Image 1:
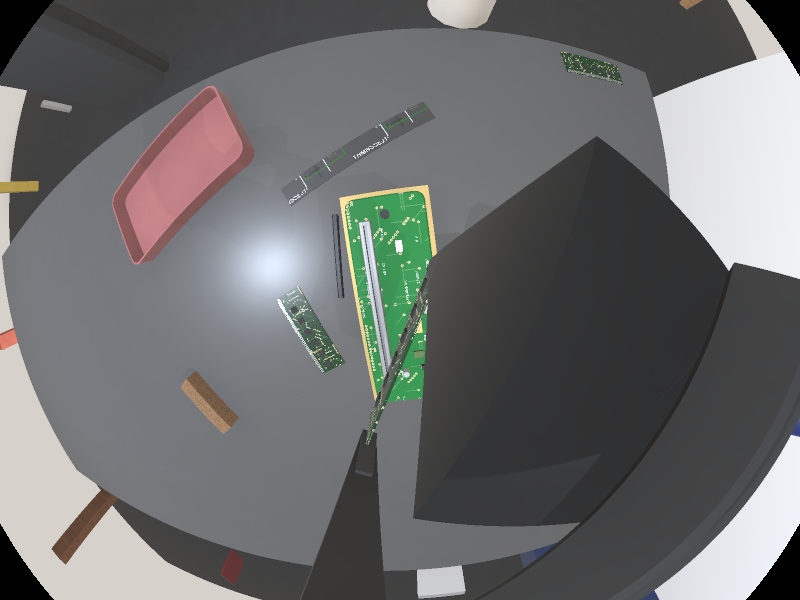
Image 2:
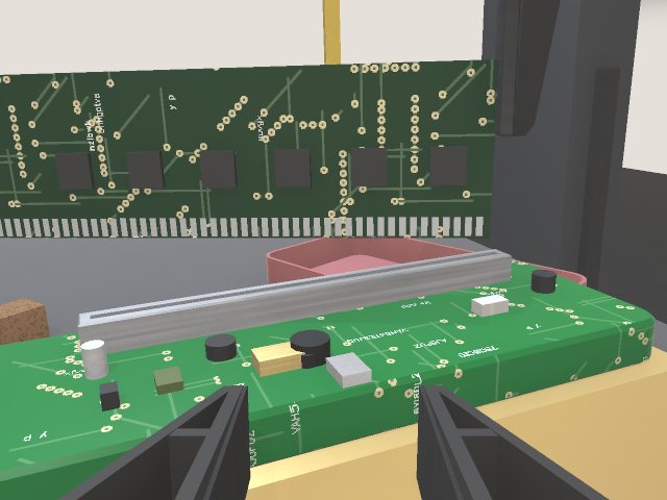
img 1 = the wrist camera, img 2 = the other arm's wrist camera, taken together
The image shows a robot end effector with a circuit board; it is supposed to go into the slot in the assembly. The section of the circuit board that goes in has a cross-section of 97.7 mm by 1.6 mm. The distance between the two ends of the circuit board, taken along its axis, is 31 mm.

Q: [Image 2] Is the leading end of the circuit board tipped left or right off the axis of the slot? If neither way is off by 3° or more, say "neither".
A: neither
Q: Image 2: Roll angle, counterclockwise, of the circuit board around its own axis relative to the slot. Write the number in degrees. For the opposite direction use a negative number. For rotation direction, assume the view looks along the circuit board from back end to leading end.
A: -28
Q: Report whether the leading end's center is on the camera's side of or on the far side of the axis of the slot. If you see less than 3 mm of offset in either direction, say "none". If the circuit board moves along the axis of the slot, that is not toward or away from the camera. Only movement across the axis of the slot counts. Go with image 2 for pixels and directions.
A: camera's side
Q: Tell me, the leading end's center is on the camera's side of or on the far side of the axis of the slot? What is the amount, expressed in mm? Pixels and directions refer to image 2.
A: camera's side, 15.6 mm
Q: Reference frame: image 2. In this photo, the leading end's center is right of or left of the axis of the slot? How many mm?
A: left, 17.9 mm
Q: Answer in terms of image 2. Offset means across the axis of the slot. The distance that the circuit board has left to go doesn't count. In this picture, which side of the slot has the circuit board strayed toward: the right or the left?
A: It has strayed toward the left.
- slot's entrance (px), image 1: [376, 306]
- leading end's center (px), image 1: [397, 347]
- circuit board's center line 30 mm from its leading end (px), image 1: [397, 372]
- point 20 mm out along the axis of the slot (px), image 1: [373, 316]
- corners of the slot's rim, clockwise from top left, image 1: [363, 229], [366, 228], [389, 374], [386, 375]
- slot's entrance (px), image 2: [319, 280]
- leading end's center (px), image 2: [231, 237]
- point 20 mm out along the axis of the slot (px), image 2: [316, 195]
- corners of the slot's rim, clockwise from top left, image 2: [101, 313], [487, 252], [492, 254], [101, 317]
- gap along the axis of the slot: 15.5 mm
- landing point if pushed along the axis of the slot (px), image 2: [237, 311]
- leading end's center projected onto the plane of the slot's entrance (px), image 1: [398, 337]
